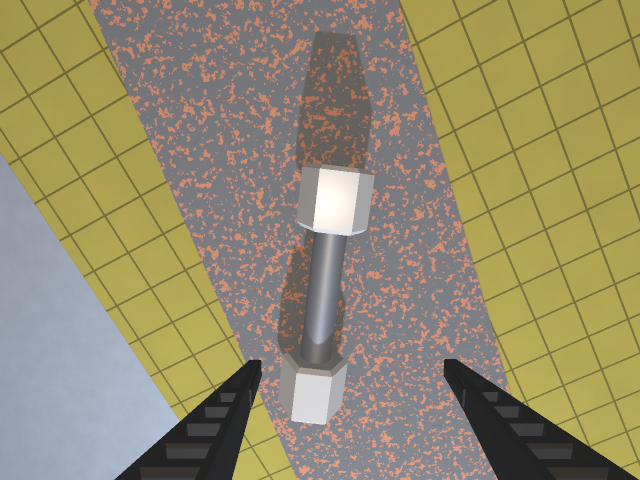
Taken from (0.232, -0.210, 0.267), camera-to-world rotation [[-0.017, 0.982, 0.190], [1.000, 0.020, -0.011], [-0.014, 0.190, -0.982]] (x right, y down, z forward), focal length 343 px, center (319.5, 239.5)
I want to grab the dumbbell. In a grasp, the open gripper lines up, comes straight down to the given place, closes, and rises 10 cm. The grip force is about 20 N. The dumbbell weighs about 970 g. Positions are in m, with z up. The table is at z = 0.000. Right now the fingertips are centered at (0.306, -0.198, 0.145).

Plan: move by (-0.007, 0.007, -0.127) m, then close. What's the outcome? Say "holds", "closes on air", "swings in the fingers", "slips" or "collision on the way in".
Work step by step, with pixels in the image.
Open fingertips: (301, 265) and (396, 265)
Their height above the table: 0.018 m
Way in: clear.
The fingers overlap it by 0.016 m from their tips.
Width at the pads: 0.026 m
Once gripped, the pads press on it about 15° from head-on.
Weight: about 970 g
Center of mass: (323, 294), 0.021 m horizontally from the middle of where it's gripped
That's more twist than the pads can resist.
Answer: swings in the fingers

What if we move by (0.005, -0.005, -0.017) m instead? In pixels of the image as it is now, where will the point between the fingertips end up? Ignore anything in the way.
(337, 355)

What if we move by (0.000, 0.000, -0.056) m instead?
(344, 311)

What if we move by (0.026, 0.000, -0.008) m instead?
(348, 412)
